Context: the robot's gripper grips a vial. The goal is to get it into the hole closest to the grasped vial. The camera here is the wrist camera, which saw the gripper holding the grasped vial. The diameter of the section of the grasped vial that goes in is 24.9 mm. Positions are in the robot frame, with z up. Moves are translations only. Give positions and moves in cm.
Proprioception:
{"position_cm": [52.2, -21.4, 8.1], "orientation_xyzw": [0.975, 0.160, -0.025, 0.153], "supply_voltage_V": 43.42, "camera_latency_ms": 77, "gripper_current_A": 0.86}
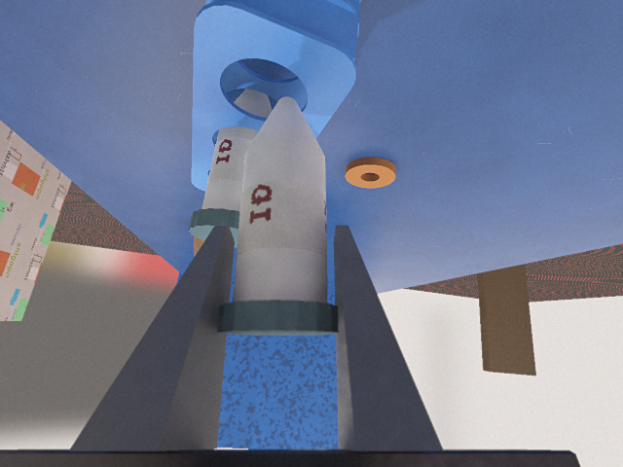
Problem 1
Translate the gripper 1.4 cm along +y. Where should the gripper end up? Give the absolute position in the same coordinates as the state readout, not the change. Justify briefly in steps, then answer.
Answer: Now at [52.2, -21.4, 8.1]
Move by [0.0, 1.4, 0.0]
x: 52.2 + 0.0 = 52.2
y: -21.4 + 1.4 = -20.0
z: 8.1 + 0.0 = 8.1
=> [52.2, -20.0, 8.1]
